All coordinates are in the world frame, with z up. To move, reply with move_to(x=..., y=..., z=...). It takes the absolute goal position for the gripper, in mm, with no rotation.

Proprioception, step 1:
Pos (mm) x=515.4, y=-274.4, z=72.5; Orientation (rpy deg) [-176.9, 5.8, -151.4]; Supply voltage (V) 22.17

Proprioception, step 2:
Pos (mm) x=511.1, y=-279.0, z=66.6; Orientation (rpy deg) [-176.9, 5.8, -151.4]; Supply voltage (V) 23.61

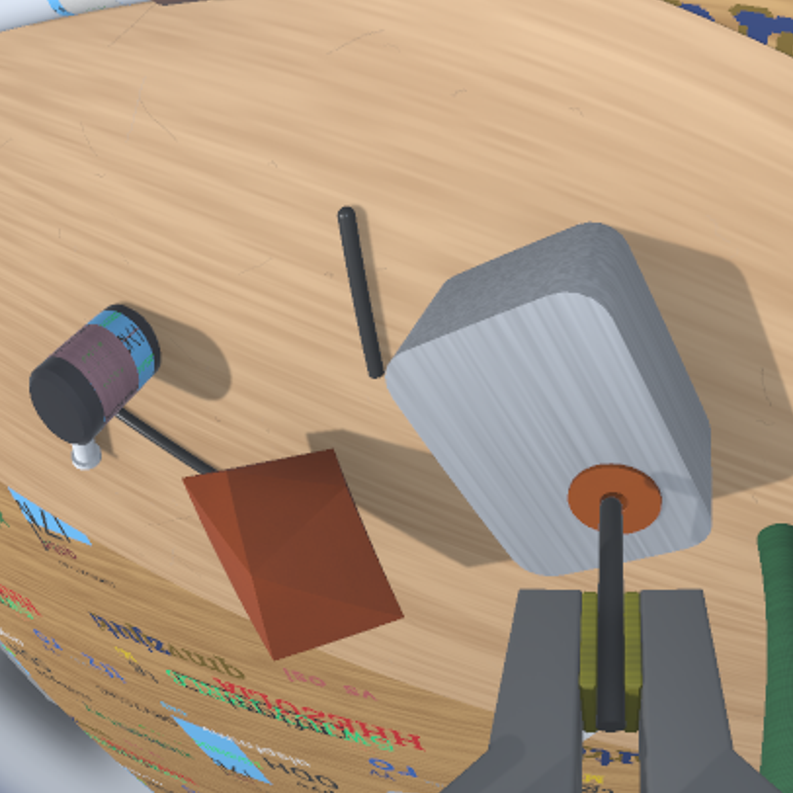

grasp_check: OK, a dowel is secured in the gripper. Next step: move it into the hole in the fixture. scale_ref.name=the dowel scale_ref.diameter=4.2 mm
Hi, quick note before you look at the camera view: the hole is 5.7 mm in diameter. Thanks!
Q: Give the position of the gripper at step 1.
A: x=515.4, y=-274.4, z=72.5
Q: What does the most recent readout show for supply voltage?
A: 23.61 V
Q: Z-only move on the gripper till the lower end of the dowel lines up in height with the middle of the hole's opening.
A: move_to(x=511.1, y=-279.0, z=58.3)
